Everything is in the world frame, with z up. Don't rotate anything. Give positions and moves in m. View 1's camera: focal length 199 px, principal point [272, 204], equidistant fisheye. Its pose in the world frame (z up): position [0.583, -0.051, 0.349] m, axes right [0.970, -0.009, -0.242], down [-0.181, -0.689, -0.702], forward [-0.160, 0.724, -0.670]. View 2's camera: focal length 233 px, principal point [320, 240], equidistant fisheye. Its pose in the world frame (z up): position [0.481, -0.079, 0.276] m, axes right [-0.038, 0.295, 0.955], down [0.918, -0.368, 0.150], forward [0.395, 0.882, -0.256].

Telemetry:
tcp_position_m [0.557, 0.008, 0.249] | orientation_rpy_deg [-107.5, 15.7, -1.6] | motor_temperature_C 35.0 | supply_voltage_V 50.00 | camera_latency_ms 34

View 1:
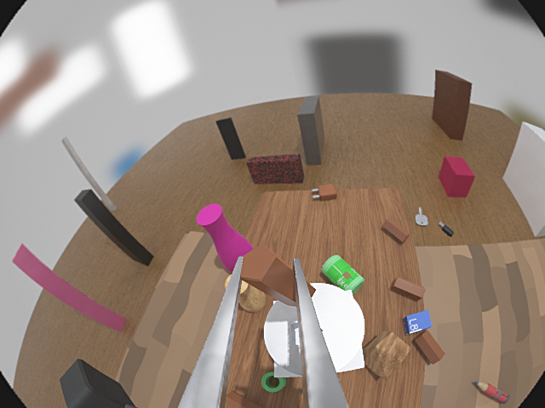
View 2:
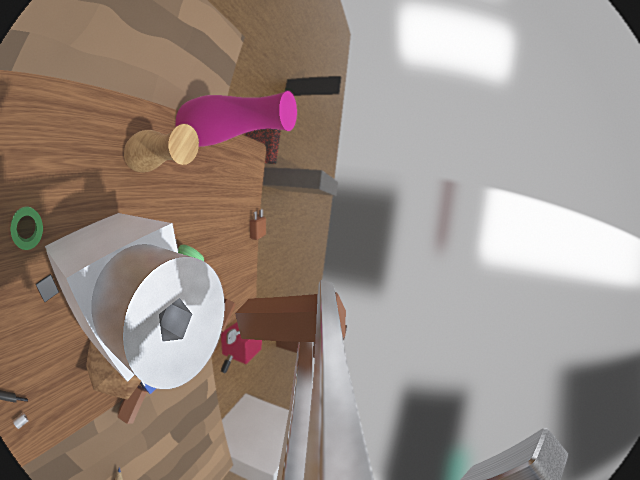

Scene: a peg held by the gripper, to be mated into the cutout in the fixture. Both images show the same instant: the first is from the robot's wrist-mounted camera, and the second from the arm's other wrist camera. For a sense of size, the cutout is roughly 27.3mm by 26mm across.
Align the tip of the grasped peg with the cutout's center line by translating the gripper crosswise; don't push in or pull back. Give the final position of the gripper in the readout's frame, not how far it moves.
[0.555, -0.015, 0.249]
